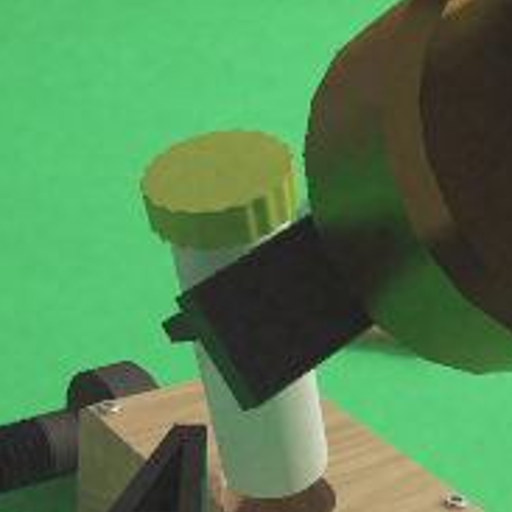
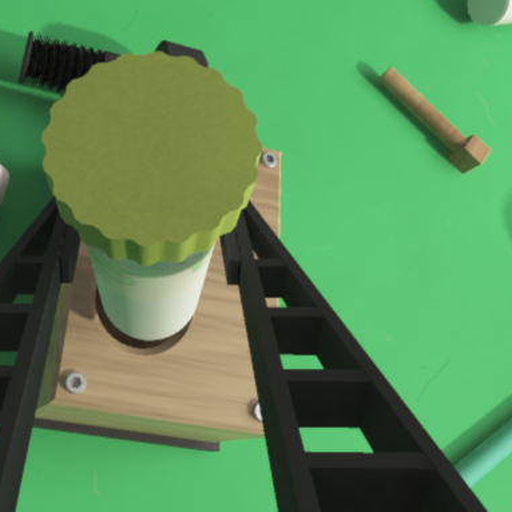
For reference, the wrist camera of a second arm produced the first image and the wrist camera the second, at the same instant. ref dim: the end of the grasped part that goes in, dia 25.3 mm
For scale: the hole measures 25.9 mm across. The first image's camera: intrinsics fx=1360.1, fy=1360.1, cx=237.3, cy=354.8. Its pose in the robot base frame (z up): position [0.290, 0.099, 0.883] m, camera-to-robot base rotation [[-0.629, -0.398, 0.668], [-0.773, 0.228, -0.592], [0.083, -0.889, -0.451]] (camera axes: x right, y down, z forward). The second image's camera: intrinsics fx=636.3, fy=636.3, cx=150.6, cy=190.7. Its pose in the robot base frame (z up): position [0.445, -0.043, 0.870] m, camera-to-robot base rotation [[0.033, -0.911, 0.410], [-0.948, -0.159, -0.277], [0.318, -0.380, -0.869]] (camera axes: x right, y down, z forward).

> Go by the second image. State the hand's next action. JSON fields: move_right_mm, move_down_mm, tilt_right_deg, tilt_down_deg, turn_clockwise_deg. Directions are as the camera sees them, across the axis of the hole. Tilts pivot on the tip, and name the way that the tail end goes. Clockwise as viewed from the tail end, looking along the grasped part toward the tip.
{"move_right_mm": 1.0, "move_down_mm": -0.2, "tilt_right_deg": 18, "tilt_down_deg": 1, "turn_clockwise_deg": 0}
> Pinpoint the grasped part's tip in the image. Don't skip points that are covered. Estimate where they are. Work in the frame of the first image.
(275, 463)
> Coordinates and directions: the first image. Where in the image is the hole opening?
(274, 493)
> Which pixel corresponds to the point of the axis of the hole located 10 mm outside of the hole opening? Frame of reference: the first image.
(278, 458)
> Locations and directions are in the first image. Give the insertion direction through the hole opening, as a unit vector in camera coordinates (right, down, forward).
[-0.08, 0.89, 0.45]
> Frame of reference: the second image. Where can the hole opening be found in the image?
(142, 299)
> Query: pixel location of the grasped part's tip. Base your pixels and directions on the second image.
(149, 292)
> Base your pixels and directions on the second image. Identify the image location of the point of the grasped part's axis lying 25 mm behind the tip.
(150, 262)
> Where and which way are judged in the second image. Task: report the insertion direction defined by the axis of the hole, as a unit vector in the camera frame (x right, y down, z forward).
[-0.32, 0.38, 0.87]
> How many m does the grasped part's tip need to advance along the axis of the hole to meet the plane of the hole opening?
0.0089 m
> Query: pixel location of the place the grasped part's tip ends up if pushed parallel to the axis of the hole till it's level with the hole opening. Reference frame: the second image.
(139, 299)
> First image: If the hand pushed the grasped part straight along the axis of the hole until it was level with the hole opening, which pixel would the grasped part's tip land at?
(272, 495)
